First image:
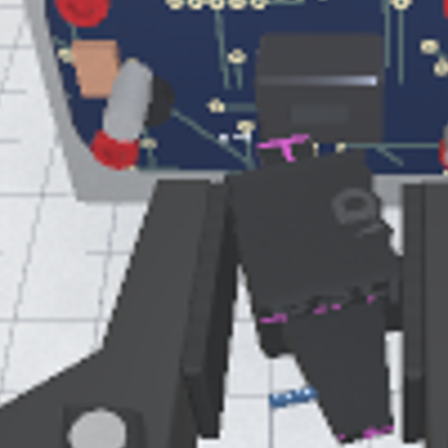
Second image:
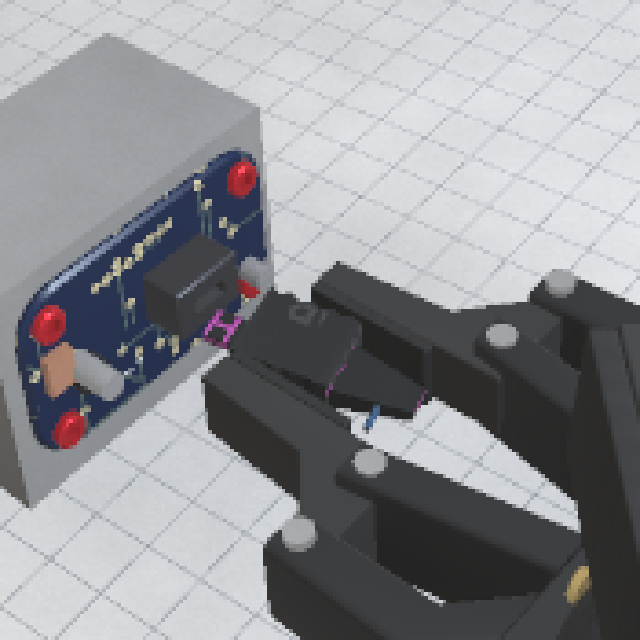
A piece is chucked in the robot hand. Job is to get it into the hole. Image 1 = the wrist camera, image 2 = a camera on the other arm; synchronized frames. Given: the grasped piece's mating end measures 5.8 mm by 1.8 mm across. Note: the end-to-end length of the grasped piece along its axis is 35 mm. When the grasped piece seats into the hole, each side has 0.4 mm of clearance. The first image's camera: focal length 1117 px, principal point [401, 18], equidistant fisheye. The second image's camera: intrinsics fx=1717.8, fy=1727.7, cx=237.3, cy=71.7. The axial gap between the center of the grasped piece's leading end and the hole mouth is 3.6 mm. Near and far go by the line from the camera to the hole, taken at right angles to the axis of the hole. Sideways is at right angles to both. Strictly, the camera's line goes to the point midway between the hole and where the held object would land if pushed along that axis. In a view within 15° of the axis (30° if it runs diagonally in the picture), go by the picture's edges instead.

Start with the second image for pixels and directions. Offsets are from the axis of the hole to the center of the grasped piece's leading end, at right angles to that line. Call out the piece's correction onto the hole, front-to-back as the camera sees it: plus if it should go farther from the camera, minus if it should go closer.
+1.1 mm

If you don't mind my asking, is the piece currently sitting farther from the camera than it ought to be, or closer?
closer

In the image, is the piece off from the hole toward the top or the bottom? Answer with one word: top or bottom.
bottom

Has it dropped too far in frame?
Yes

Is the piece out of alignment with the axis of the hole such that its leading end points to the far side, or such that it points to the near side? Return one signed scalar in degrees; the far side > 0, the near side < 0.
-14

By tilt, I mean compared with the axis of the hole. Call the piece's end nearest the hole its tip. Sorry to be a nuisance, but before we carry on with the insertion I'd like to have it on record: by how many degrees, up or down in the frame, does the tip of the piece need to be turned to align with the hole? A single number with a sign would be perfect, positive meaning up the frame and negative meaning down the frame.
+9°

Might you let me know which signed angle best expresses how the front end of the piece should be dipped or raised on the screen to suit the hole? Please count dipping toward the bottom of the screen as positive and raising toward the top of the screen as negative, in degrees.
-9°
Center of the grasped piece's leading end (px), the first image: [284, 144]
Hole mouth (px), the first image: [319, 113]
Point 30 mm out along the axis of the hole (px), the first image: [301, 338]
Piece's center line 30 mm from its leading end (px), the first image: [352, 386]
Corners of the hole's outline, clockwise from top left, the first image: [288, 105], [349, 105], [350, 122], [289, 122]
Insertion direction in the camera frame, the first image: [0.00, -0.61, 0.79]
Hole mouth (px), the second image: [210, 297]
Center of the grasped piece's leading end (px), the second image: [211, 325]
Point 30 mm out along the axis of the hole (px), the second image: [355, 382]
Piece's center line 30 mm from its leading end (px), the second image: [387, 393]
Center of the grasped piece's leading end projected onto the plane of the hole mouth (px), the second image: [195, 315]
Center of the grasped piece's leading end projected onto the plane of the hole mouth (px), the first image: [286, 121]

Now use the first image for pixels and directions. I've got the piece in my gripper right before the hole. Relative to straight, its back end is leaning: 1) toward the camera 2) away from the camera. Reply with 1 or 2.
2

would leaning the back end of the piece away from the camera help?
no
